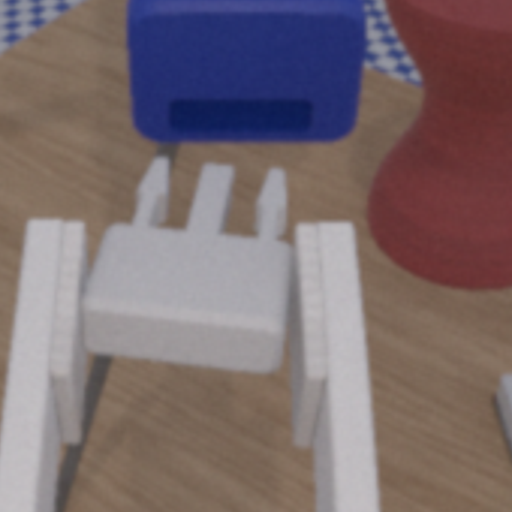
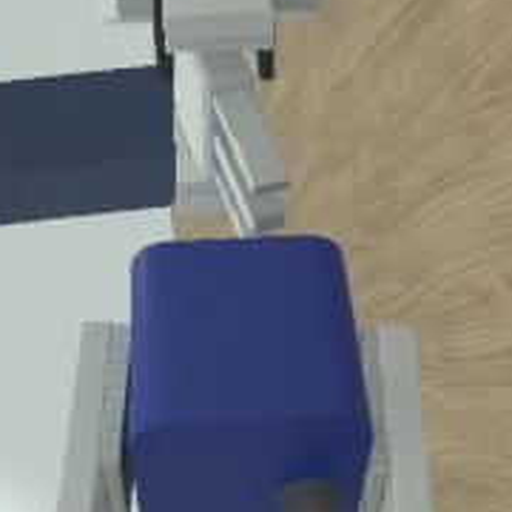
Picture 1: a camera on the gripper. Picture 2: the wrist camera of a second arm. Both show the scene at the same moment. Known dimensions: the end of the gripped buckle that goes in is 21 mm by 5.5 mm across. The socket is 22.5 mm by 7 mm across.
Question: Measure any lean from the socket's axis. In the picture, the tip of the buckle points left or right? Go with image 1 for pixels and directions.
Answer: right
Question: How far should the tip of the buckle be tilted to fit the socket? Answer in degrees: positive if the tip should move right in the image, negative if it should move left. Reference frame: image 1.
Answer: -7.6°
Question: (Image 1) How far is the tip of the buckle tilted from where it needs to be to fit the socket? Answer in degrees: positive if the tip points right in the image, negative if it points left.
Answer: +7.6°
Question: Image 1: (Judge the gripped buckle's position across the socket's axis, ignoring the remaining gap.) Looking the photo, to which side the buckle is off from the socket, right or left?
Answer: Left
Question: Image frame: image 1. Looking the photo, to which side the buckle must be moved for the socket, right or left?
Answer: Right
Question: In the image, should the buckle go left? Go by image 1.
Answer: No
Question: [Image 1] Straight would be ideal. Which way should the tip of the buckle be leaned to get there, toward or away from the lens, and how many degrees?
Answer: Toward the lens, 14.6°
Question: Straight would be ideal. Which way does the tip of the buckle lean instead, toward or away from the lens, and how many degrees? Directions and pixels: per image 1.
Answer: Away from the lens, 14.6°
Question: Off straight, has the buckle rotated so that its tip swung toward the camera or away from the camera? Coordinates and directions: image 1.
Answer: Away from the camera
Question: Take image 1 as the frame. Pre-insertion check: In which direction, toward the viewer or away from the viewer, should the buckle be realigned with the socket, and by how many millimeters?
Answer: Away from the viewer, 1 mm
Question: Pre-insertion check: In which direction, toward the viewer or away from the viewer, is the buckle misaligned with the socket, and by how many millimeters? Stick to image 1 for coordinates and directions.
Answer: Toward the viewer, 1 mm
